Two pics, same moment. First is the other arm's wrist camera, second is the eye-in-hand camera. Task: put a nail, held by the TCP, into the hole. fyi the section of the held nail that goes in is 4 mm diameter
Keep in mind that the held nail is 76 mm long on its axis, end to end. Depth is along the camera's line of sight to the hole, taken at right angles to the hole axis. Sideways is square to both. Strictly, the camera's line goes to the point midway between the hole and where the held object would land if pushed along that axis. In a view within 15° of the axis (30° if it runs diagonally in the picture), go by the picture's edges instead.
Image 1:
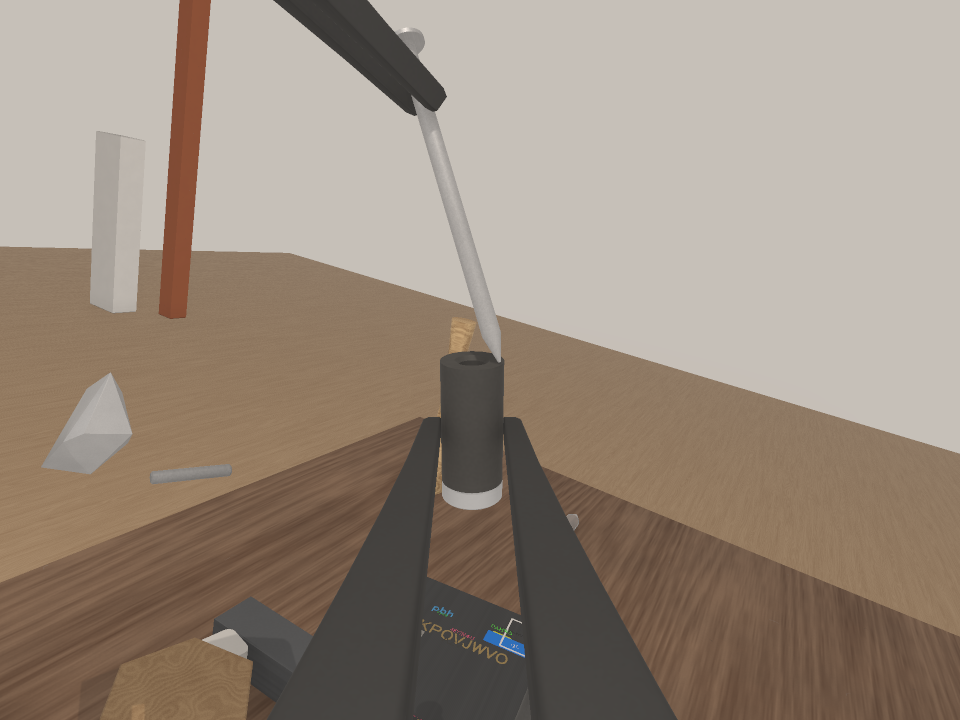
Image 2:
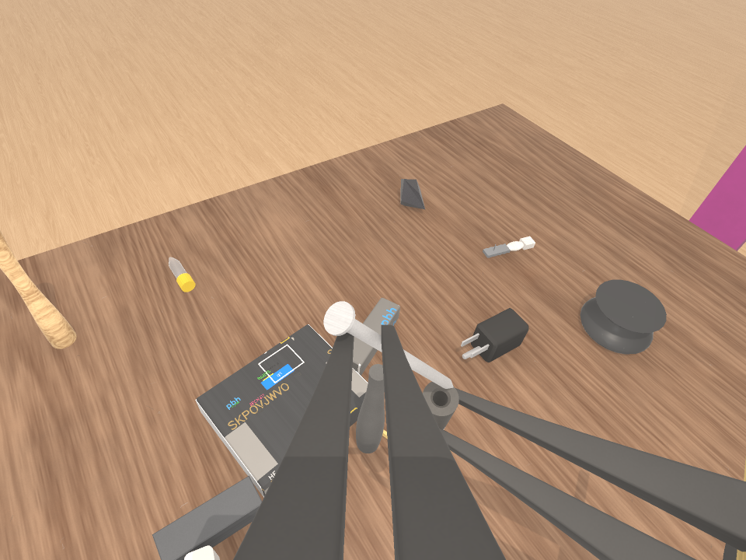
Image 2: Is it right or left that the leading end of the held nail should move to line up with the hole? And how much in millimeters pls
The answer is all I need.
Left, 2.3 mm

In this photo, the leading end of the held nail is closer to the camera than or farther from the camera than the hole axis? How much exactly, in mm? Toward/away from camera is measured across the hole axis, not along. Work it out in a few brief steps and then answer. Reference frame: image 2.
Image 2: tip at (452, 387), hole at (440, 397)
Image 1: tip at (499, 362), hole at (472, 360)
Let g be the gap along the axis, d the offset away from image 2's camera, and s the offset to the right in image 2
s ≈ 2.3 mm
In image 2 it looks 5.5 mm out along the axis: 0.32 g + 0.95 d - 0.02 s = 5.5
In image 1 it looks -0.4 mm out along the axis: 0.96 g - 0.01 d - 0.3 s = -0.4
Solving: g = 0.4 mm, d = 5.7 mm
=> Farther, 5.7 mm

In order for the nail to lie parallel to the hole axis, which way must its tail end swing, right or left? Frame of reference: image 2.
Right

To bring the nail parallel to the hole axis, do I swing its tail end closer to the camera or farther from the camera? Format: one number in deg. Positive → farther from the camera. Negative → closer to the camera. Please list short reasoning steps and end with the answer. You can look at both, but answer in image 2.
Tip at (452, 387)
50 mm back along its center line: (388, 348)
If it were straight, that would be at (480, 331)
The difference has a component of 46.2 px closer to the camera
At about 3.19 px/mm, that's 46.2 / 3.19 = 14.5 mm
Its tail end leans asin(14.5 / 50) = 17° that way, so its tip points farther from the camera
=> +17

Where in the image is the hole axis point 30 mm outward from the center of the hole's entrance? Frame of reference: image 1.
(472, 213)

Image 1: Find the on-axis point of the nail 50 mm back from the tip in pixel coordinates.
(435, 145)

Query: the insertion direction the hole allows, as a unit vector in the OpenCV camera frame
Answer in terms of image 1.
[0.00, 0.96, 0.29]

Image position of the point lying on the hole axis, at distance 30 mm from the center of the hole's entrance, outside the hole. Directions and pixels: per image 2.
(453, 369)

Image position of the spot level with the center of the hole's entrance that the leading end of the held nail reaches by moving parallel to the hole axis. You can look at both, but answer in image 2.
(452, 387)

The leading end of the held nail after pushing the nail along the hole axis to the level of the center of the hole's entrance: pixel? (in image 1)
(499, 363)
